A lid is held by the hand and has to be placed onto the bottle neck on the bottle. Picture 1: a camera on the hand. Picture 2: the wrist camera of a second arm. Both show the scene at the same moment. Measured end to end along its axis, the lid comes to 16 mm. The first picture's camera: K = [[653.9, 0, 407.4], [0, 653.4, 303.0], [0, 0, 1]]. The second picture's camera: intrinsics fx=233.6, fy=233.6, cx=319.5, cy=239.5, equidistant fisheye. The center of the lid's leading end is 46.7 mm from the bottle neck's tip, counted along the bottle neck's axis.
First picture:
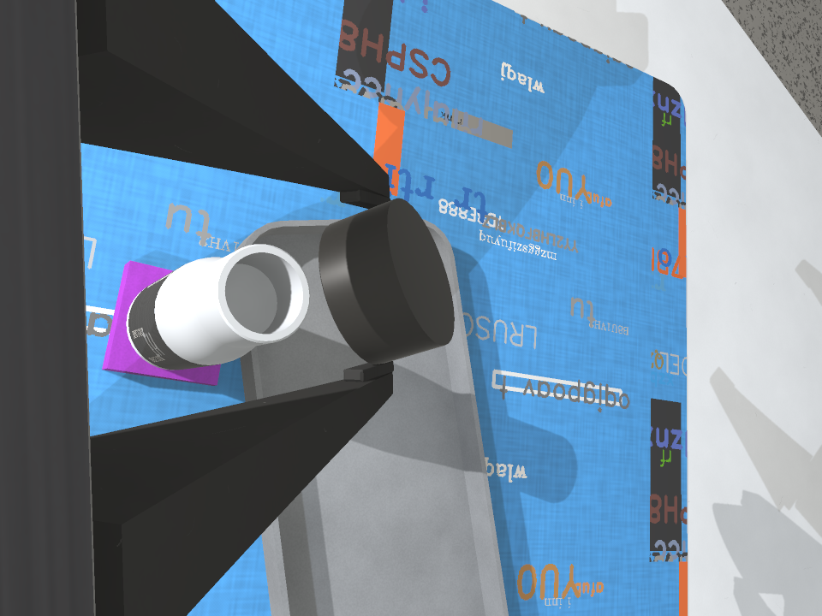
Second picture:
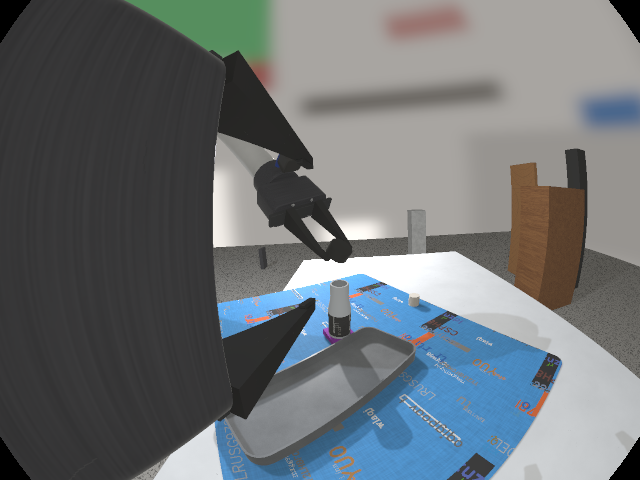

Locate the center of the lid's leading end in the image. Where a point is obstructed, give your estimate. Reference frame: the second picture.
(336, 254)
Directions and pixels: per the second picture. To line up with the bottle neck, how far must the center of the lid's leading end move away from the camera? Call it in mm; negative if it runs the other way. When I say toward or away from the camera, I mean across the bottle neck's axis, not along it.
5.5
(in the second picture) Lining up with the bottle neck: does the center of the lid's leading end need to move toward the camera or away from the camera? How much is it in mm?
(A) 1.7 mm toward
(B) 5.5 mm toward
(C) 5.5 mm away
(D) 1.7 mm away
C
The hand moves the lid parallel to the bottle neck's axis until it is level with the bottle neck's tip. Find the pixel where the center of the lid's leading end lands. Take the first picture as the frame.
(273, 316)
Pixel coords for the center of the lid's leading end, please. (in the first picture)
(358, 293)
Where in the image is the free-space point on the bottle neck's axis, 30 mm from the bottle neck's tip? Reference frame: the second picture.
(339, 264)
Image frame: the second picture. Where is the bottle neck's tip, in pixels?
(339, 283)
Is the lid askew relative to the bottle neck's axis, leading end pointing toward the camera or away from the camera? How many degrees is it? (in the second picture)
away, 20°
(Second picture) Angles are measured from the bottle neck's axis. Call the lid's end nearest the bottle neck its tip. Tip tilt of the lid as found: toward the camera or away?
As found, the tip is tilted 20° away from the camera.
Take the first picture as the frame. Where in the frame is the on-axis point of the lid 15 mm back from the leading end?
(420, 272)
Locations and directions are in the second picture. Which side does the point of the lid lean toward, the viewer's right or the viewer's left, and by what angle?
The viewer's left, 29°
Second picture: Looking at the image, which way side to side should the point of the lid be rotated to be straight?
Right
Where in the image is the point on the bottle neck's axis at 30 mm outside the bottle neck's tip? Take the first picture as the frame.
(314, 276)
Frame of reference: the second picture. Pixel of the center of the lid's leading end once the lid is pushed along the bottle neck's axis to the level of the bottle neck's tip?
(336, 285)
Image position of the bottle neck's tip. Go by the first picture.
(265, 293)
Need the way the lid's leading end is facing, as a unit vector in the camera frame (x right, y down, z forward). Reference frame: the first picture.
[-0.89, 0.29, 0.34]
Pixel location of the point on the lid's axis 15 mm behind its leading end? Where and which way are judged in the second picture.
(341, 247)
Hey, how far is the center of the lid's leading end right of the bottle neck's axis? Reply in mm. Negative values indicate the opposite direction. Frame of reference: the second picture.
-3.8
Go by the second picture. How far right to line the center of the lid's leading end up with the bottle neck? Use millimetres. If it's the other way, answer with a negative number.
3.8
